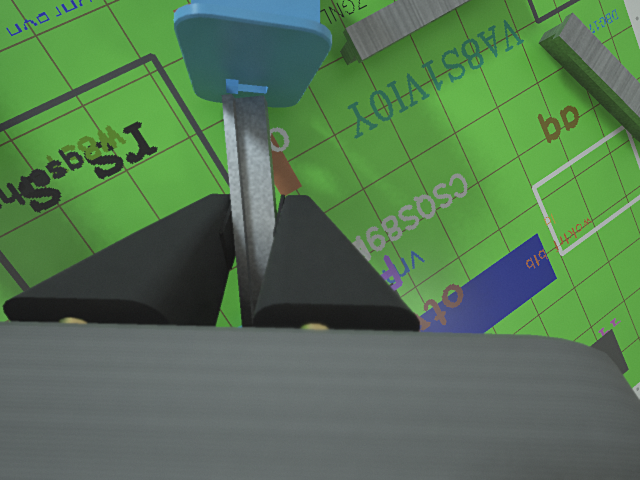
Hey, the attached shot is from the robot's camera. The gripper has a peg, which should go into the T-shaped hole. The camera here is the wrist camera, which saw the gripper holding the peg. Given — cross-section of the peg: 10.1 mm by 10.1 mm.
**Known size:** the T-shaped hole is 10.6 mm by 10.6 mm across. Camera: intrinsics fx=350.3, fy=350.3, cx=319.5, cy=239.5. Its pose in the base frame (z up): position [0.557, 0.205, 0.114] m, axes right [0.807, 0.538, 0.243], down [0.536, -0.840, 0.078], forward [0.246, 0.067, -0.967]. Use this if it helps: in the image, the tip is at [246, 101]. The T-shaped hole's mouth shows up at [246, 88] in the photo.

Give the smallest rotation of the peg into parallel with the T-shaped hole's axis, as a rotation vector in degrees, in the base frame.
[5, 3, -5]

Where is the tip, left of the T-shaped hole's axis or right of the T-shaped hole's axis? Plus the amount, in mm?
left, 0.1 mm

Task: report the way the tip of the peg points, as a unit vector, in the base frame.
[-0.60, 0.79, -0.11]

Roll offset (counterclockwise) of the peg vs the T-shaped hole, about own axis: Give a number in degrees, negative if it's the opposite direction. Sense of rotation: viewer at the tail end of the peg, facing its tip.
+16

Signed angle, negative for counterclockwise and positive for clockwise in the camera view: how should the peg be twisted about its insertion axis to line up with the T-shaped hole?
16°

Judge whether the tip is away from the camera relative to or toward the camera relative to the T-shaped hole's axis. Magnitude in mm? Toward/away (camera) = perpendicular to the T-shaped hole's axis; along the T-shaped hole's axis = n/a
0.0 mm

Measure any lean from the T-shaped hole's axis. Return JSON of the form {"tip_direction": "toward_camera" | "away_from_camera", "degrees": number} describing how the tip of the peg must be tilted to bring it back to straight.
{"tip_direction": "toward_camera", "degrees": 6}
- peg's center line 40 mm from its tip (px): [259, 252]
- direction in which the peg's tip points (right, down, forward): [-0.09, -1.00, 0.01]
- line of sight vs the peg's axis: 67°
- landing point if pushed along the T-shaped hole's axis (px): [246, 88]
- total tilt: 8°
